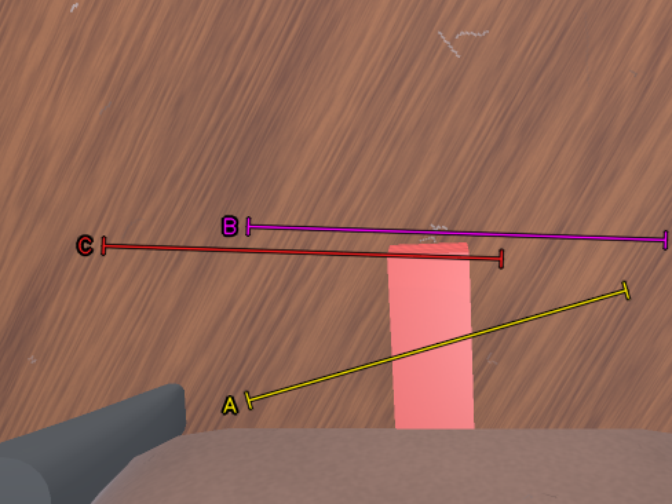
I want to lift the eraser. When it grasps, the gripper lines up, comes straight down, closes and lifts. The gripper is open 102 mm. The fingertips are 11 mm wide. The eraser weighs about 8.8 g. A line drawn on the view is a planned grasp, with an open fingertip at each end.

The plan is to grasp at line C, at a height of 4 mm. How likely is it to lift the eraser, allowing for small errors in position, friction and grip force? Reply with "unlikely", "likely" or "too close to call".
unlikely
